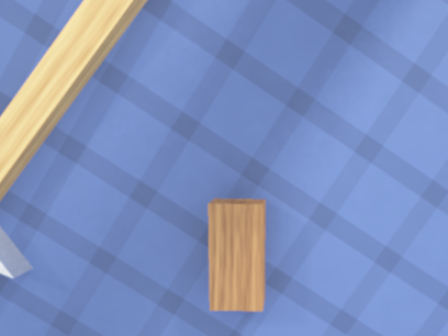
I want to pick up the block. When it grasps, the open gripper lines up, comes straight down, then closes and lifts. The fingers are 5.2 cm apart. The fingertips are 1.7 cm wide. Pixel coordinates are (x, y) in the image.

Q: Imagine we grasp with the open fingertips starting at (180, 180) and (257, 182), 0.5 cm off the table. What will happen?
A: The fingers miss it, and close on air.
